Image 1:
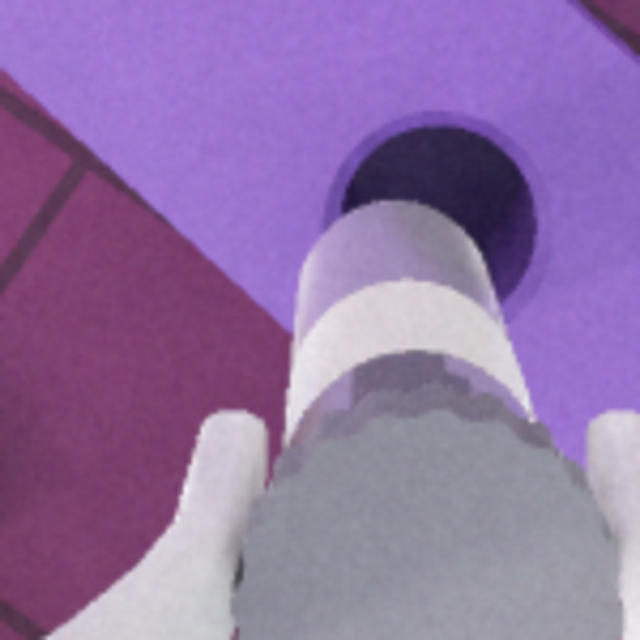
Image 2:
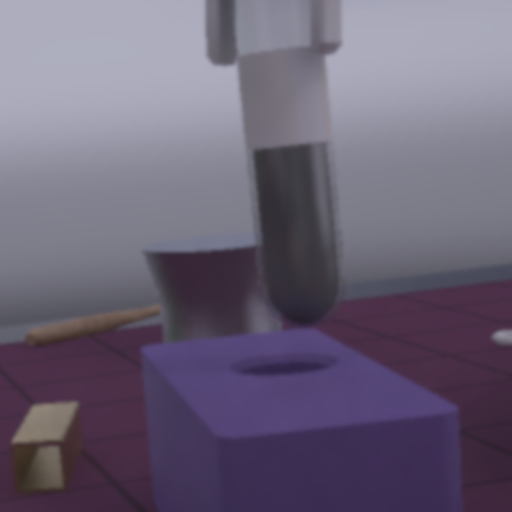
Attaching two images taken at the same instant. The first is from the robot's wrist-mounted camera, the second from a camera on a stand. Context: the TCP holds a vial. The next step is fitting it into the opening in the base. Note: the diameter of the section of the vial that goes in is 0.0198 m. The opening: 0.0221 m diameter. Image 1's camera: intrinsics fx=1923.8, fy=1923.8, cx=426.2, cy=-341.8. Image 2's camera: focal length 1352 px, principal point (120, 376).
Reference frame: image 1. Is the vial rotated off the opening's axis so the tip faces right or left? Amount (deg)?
left, 3 degrees
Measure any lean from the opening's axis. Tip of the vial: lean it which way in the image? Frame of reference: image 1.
Right
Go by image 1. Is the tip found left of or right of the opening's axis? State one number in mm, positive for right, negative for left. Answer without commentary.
-5.0
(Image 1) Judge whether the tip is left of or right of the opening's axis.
left
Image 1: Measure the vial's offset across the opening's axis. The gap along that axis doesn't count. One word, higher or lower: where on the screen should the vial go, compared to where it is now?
higher
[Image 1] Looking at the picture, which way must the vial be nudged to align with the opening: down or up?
Up
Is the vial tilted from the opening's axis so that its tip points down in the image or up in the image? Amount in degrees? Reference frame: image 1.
0 degrees
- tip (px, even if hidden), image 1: (391, 278)
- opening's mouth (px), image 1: (438, 229)
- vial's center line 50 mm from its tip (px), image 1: (409, 431)
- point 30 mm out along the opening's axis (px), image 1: (440, 296)
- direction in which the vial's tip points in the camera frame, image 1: [-0.05, 0.07, 1.00]
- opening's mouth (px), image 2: (283, 363)
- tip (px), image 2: (306, 326)
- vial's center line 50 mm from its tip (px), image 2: (285, 108)
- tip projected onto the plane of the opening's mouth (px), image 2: (309, 362)
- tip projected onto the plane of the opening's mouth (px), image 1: (393, 259)
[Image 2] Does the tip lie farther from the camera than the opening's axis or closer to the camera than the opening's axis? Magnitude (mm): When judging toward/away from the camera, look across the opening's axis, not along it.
closer, 0.1 mm
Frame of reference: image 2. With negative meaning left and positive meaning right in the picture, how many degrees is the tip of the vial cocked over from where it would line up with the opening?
2°
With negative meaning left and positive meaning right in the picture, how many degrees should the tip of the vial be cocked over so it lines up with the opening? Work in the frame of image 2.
-2°
